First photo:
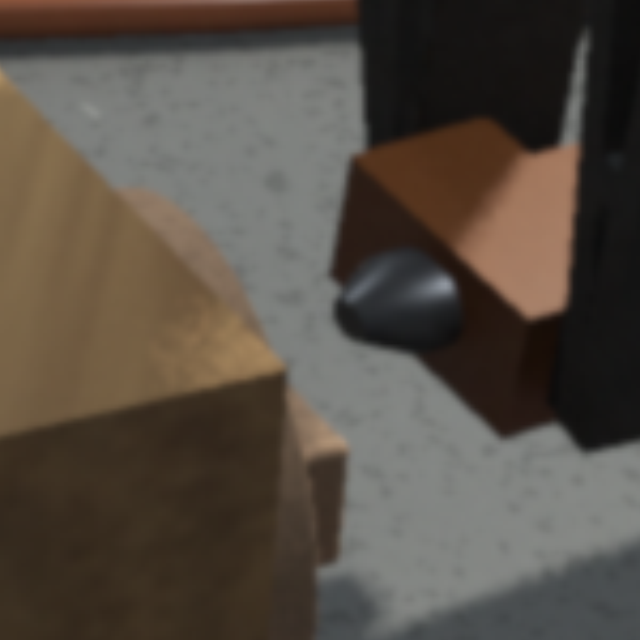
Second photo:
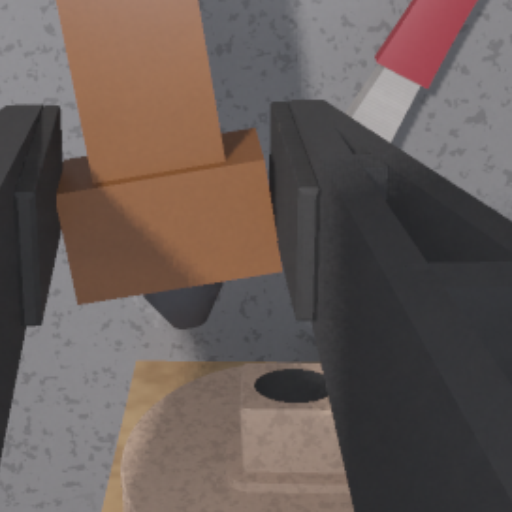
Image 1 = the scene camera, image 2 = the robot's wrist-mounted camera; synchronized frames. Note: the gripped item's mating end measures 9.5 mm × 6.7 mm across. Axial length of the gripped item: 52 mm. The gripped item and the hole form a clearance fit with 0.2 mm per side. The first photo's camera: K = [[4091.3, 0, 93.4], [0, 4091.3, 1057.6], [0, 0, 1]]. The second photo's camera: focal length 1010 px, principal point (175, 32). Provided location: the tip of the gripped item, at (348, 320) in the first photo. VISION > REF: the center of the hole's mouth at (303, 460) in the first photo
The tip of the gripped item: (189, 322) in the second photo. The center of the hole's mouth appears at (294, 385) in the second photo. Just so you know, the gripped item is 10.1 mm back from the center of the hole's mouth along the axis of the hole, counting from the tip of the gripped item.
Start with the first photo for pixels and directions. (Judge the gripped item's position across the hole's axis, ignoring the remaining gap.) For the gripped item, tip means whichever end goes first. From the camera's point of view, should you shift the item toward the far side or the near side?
The near side
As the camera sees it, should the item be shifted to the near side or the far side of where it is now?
the near side
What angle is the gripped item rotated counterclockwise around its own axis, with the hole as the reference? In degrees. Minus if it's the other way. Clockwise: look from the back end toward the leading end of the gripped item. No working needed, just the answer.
6
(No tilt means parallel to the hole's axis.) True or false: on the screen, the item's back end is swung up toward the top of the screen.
True
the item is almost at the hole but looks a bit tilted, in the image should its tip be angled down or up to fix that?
its tip should be angled up.
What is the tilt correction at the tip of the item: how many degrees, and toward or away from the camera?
6° away from the camera
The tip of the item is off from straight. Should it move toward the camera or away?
away
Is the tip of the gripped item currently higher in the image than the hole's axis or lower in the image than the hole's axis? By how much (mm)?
Higher, 9.2 mm
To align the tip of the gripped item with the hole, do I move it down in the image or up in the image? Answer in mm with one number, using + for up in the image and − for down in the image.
-9.2
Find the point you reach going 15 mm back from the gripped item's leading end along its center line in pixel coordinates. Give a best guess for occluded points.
(506, 272)
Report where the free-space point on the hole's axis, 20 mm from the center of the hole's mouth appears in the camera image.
(541, 403)
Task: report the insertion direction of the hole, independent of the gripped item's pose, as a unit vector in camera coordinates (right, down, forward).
[-0.90, 0.27, -0.35]
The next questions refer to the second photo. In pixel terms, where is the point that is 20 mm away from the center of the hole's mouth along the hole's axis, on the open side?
(291, 233)
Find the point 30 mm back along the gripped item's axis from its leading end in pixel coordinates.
(144, 78)
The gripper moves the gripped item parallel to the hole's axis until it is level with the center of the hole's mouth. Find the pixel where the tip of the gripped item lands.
(193, 397)
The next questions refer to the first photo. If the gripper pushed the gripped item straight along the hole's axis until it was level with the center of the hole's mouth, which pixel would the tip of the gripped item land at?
(228, 347)
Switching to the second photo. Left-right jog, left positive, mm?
-12.2 mm
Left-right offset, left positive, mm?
12.2 mm
